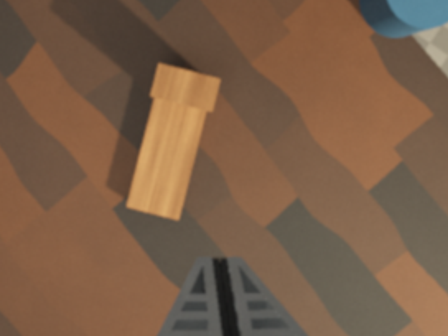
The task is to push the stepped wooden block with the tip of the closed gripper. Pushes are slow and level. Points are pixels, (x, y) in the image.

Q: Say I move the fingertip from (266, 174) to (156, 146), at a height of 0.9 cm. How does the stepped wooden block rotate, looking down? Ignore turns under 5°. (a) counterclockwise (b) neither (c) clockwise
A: c
